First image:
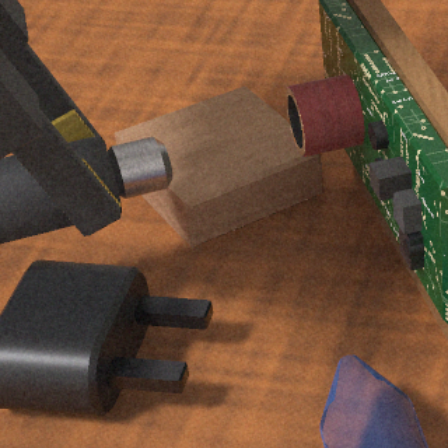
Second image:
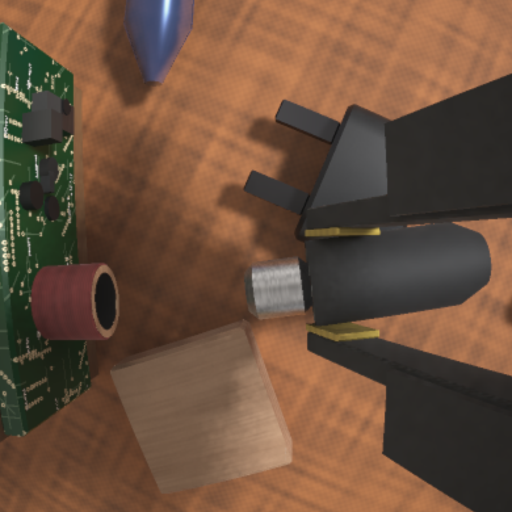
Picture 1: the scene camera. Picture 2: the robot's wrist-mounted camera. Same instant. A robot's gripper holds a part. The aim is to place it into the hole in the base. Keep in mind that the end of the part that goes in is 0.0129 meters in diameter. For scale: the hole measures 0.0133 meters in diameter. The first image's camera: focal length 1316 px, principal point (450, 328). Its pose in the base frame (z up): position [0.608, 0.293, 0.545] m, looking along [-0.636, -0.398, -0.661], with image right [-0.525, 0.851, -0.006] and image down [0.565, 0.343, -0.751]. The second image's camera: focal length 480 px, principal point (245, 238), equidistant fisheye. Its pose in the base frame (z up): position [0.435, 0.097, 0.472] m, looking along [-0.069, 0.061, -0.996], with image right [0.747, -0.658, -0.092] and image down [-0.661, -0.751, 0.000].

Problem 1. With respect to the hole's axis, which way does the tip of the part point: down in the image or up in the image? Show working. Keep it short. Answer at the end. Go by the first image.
Tip at (167, 160)
30 mm back along its center line: (42, 191)
If it were straight, that would be at (40, 187)
The difference has a component of 4.2 px down in the image
At about 4.33 px/mm, that's 4.2 / 4.33 = 1.0 mm
Its back end leans asin(1.0 / 30) = 2° that way, so its tip points up in the image
Answer: Up
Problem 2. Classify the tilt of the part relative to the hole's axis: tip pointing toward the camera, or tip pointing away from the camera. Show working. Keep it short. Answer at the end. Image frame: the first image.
If it were straight, the part would be seen about 85° from end-on
It's seen about 82° from end-on
Its back end leans 85 - 82 = 3° toward the camera, so its tip points away from the camera
Answer: Away
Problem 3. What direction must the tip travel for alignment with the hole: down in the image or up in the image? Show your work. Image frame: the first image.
Tip at (167, 160), hole at (295, 121)
Gap along the axis ≈ 32.3 mm
Pushed straight in, it lands at (296, 133)
Its miss has a component of 12.1 px down in the image
Scale that way ≈ 4.11 px/mm
Offset = 12.1 / 4.11 = 2.9 mm
Answer: Up
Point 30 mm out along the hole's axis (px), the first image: (174, 146)
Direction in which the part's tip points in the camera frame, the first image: [0.91, -0.28, 0.31]
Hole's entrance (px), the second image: (106, 301)
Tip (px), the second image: (247, 292)
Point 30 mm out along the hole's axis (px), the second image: (235, 295)
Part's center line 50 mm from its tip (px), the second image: (463, 261)
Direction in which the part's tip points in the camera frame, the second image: [-0.99, 0.13, 0.09]
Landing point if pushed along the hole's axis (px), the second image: (111, 298)
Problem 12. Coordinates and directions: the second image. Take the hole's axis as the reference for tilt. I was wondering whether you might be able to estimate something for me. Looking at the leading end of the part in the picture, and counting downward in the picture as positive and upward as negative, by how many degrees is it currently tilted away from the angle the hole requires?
+4°
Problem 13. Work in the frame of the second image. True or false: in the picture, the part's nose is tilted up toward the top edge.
False
